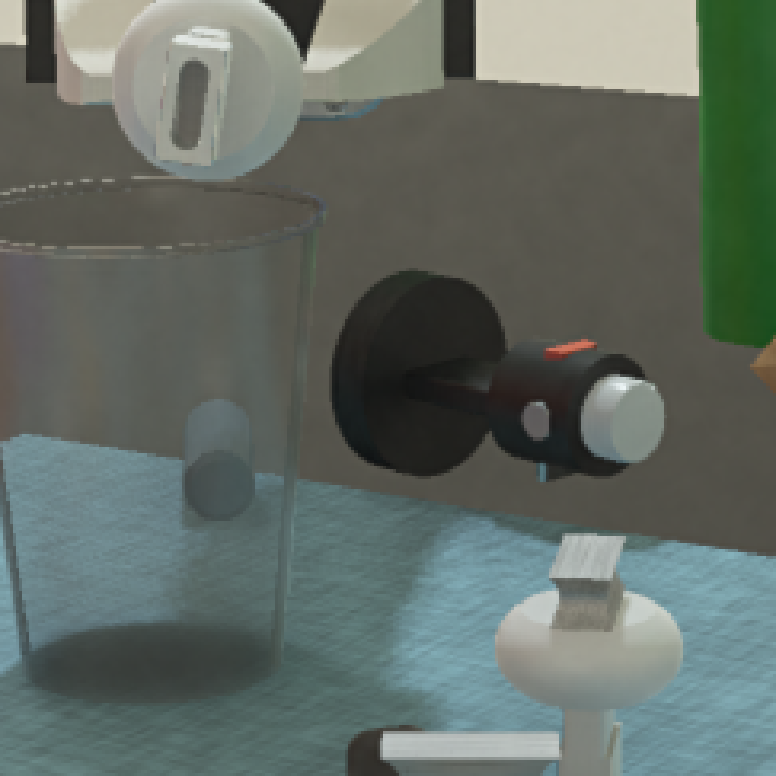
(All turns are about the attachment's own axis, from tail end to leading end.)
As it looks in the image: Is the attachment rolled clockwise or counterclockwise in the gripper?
Clockwise

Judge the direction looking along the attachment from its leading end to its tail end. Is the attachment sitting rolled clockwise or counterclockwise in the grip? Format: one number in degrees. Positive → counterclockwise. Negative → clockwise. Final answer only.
-9

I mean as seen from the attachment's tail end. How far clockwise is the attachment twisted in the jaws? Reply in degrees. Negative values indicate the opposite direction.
-9
